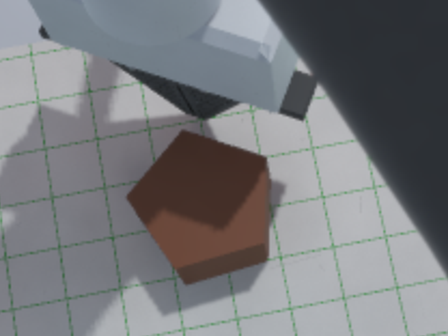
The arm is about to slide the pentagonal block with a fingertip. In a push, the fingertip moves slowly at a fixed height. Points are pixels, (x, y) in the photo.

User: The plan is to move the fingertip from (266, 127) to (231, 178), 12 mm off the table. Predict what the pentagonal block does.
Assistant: It slides along with almost no turn.
